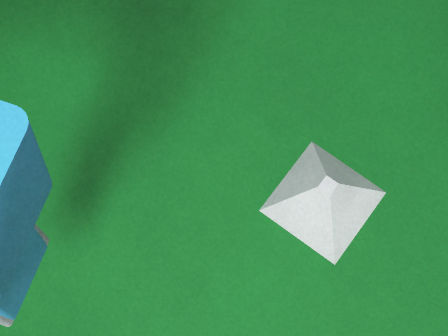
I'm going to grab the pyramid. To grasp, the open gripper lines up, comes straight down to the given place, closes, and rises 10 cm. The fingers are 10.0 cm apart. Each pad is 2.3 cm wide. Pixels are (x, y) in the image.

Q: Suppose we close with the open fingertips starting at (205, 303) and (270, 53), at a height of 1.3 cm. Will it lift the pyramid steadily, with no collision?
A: No.
